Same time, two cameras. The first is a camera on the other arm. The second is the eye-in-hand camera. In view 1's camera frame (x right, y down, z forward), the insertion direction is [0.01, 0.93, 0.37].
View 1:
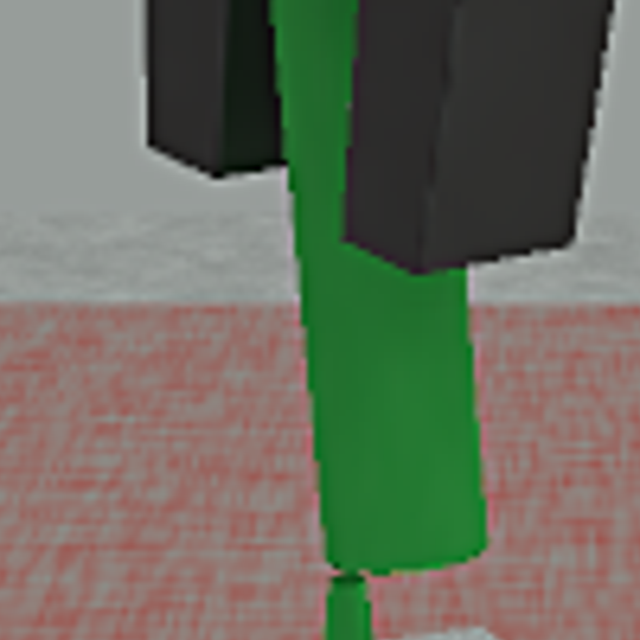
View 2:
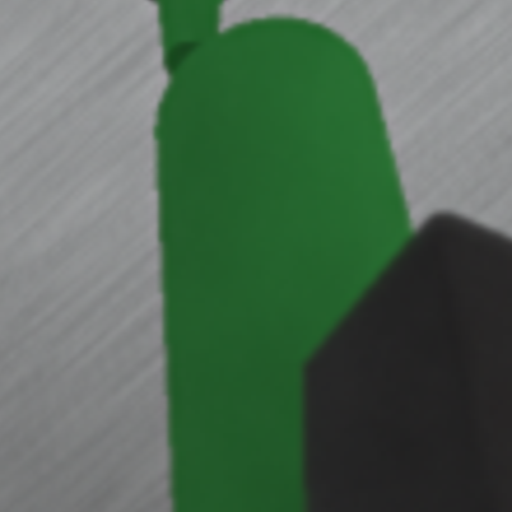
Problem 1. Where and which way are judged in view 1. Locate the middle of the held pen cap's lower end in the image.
(407, 555)
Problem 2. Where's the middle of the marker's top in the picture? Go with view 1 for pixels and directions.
(347, 579)
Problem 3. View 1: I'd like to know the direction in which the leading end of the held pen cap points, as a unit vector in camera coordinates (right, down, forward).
[0.09, 0.95, 0.28]
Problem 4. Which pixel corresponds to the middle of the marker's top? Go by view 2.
(189, 62)
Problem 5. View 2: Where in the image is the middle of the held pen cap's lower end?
(267, 117)
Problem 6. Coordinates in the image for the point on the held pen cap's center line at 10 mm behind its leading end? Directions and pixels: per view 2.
(289, 260)
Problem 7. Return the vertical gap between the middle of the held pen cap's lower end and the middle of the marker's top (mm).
1
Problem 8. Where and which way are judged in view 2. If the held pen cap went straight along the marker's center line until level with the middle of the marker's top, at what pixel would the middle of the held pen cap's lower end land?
(266, 105)
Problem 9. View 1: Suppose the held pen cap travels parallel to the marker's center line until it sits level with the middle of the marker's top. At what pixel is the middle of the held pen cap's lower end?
(407, 567)
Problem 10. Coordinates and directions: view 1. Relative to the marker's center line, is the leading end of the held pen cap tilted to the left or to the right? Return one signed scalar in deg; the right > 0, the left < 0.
5
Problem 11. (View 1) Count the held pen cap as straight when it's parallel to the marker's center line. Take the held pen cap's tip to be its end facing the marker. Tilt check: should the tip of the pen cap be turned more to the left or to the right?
left
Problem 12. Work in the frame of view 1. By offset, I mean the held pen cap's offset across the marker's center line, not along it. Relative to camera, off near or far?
Far
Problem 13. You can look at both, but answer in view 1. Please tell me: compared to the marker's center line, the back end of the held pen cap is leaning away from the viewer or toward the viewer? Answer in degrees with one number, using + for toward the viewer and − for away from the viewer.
-5
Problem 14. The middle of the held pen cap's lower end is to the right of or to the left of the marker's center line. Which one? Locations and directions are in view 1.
Right
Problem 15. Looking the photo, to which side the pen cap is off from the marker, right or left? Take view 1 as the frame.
Right
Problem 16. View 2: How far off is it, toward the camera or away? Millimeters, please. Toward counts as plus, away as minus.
-3 mm
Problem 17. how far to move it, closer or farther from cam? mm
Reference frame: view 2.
closer, 3 mm
